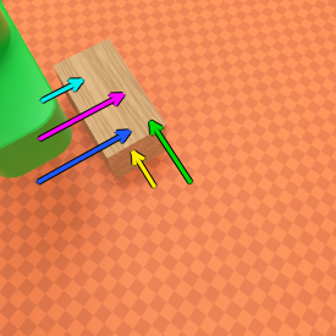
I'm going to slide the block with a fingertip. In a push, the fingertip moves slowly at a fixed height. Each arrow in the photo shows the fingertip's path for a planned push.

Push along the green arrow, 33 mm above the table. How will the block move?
It slides, and turns counterclockwise by about 10° (seen from above).

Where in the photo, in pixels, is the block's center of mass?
[112, 111]

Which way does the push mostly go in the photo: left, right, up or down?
up

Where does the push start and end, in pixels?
From [190, 181] to [151, 122]
